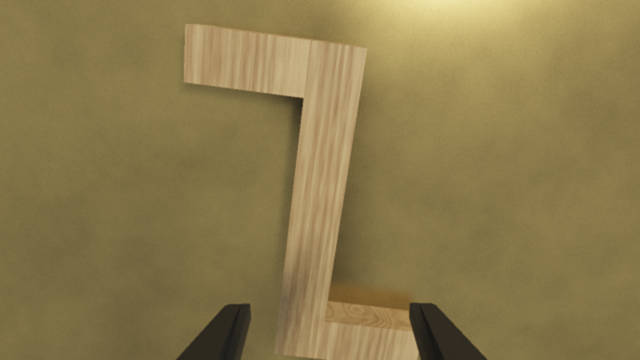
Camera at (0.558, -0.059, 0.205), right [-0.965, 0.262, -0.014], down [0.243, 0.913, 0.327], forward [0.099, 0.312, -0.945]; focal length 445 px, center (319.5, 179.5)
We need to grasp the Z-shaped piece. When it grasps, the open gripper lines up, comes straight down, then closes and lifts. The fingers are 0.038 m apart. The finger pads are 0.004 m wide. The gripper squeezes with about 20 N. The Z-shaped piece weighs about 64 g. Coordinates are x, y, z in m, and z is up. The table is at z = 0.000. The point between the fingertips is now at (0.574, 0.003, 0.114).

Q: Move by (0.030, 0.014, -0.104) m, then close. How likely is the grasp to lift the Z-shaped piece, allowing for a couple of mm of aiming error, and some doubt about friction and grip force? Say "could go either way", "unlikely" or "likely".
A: unlikely

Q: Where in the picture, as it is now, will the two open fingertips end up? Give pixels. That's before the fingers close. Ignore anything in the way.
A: (234, 216) and (313, 215)

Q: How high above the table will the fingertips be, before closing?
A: 0.010 m

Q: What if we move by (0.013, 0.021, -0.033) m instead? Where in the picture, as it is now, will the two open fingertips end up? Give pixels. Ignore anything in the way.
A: (250, 310) and (366, 309)
